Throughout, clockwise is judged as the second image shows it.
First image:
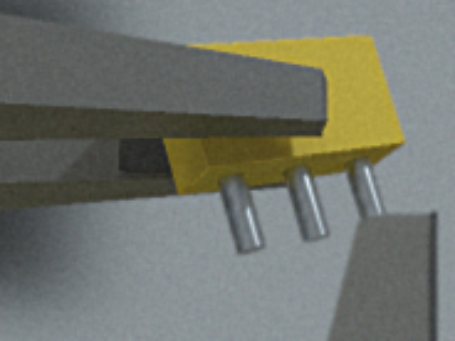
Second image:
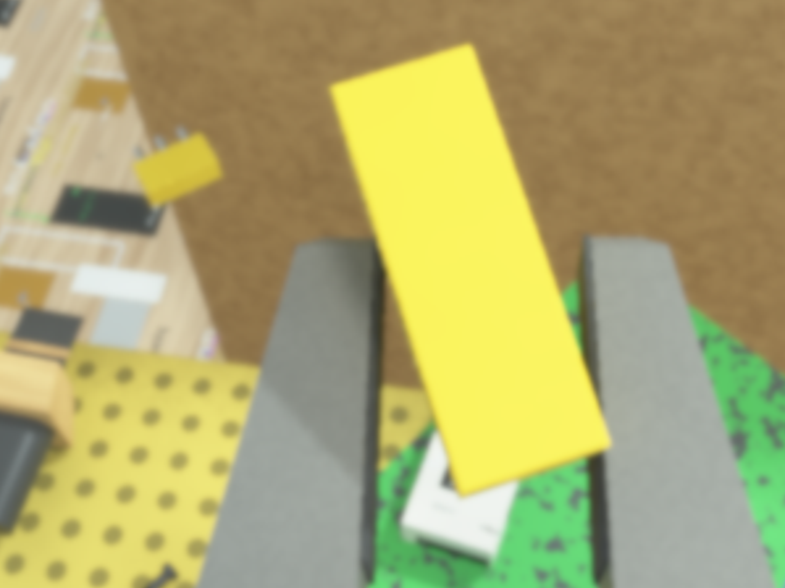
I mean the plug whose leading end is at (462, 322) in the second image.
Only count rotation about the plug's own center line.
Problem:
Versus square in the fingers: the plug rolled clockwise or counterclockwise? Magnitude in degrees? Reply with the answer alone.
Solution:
counterclockwise, 18.1 deg
